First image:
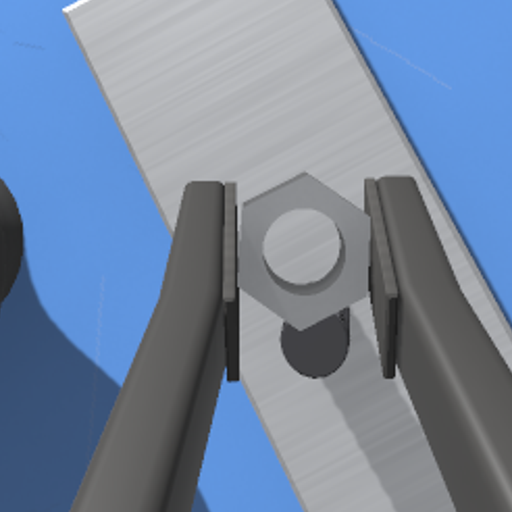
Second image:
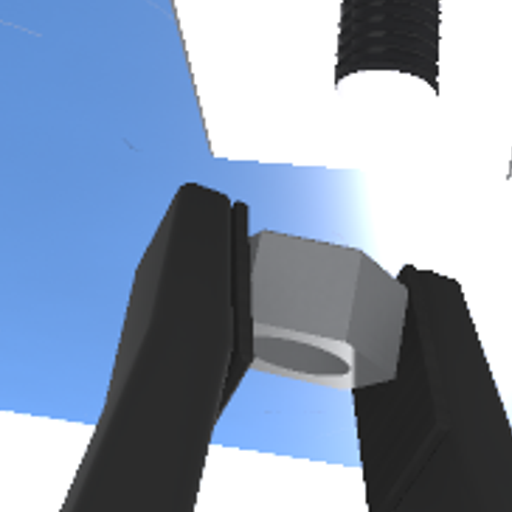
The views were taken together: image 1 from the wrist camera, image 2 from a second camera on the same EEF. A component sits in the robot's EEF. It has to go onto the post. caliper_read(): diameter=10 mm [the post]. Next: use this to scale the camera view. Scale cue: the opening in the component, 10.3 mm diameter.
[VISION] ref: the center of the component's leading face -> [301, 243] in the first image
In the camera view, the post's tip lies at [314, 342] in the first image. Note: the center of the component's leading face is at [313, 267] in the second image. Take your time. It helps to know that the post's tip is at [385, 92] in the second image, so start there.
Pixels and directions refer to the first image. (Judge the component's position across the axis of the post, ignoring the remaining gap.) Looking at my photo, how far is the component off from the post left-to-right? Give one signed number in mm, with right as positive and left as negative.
-1 mm
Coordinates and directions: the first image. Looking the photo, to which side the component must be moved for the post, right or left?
Right
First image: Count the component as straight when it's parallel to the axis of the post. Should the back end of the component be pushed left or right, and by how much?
Left, 6°
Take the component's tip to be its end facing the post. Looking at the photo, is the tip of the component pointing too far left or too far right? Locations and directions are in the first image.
It's pointing too far left.
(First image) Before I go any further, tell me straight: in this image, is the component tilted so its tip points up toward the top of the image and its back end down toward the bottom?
No
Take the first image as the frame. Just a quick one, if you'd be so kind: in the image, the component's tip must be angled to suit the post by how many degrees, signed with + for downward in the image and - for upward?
-2°
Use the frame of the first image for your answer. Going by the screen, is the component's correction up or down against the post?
The correction is down on the screen.
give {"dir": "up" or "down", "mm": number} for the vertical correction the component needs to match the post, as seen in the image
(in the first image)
{"dir": "down", "mm": 15}
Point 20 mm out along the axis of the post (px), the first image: [308, 385]
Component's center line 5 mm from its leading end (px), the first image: [302, 248]
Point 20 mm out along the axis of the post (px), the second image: [371, 311]
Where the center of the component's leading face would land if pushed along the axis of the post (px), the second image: [324, 149]
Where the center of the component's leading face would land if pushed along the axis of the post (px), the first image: [305, 229]
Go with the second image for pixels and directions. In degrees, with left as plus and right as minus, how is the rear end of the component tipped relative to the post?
+6°
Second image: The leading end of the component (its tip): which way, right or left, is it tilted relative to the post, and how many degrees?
Right, 6°
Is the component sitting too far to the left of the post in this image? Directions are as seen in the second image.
Yes
